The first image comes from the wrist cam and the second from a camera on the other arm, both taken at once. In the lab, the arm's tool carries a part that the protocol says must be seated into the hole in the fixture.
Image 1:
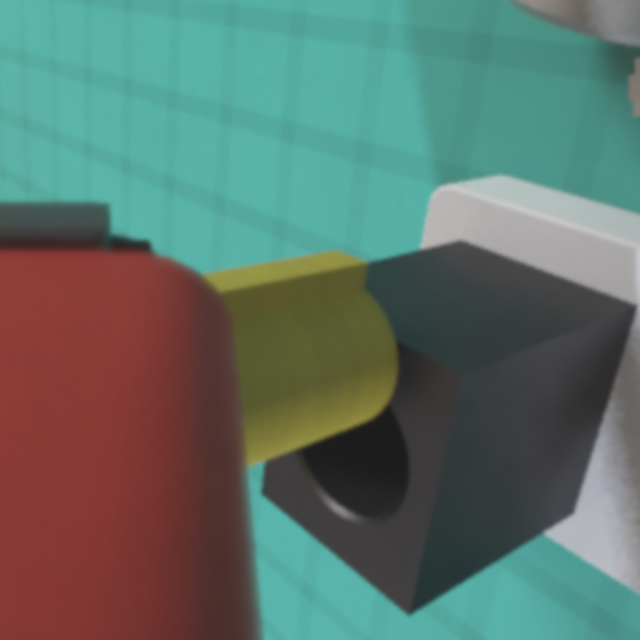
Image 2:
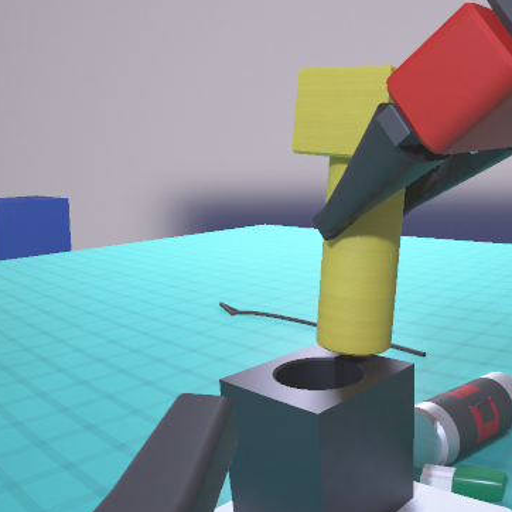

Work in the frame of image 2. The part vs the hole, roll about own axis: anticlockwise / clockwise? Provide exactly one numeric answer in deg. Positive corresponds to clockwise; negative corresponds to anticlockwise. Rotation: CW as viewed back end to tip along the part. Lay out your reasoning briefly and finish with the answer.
Across its tip, its midline runs from (326, 336) to (382, 352)
Matched to the hole, that would run from (326, 336) to (381, 352)
So it's rolled about 1° anticlockwise
So: -1
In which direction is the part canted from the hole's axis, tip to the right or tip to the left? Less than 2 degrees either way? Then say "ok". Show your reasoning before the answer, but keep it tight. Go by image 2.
Tip at (353, 344)
50 mm back along its center line: (364, 210)
If it were straight, that would be at (351, 210)
The difference has a component of 13.2 px to the right
At about 2.8 px/mm, that's 13.2 / 2.8 = 4.7 mm
Its back end leans asin(4.7 / 50) = 5° that way, so its tip points to the left
So: Left
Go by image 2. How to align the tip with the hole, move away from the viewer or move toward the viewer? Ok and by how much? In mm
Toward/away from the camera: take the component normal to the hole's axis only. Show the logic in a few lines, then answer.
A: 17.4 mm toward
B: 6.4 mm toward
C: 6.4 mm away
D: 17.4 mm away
Image 2: tip at (353, 344), hole at (319, 372)
Image 1: tip at (337, 349), hole at (344, 444)
Let g be the gap along the axis, d the offset away from image 2's camera, and s the offset to the right in image 2
s ≈ 12.4 mm
In image 2 it looks 10.1 mm out along the axis: 0.93 g + 0.36 d - 0.01 s = 10.1
In image 1 it looks -16.2 mm across the axis (down is positive): -1.0 d + 0.1 s = -16.2
Solving: g = 4.2 mm, d = 17.4 mm
So: A
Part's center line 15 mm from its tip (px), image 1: (281, 366)
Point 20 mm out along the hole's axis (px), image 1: (267, 476)
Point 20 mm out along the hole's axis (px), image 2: (317, 317)
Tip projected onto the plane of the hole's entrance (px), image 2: (353, 355)
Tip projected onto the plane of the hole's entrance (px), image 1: (353, 344)
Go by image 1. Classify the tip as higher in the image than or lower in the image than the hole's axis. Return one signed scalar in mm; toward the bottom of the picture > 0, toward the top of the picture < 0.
-17.1
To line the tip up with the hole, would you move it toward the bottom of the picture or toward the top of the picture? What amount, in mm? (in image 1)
17.1 mm down
